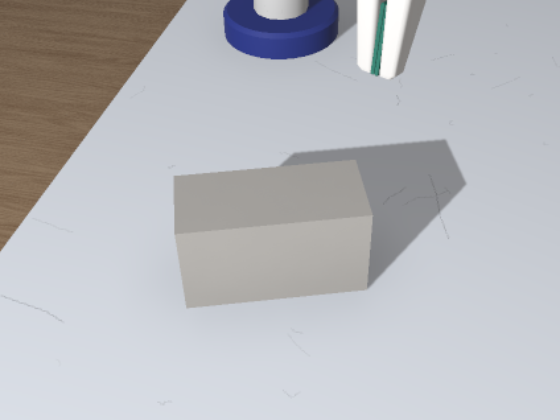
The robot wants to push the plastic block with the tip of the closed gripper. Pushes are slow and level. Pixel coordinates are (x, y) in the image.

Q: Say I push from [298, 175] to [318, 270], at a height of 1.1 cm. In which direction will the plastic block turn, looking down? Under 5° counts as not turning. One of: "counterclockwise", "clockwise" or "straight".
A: clockwise

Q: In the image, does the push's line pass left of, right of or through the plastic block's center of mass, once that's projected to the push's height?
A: Right of it

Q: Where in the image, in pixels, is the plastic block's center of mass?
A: [271, 233]
